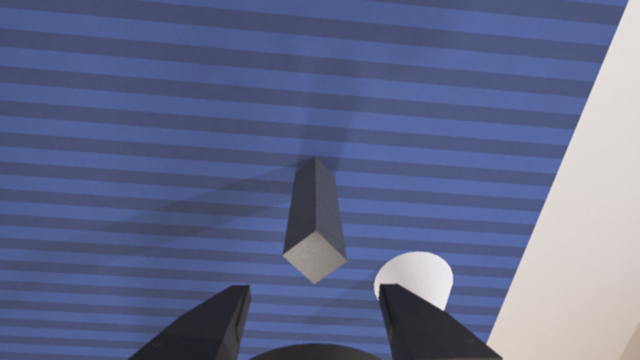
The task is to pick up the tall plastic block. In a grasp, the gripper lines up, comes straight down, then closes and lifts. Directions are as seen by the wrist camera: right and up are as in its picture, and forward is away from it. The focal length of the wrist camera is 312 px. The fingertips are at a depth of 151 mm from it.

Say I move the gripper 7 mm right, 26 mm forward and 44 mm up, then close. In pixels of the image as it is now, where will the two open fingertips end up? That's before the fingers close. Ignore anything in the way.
(272, 198) and (381, 197)

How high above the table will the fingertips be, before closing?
95 mm

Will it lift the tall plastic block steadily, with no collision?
No.
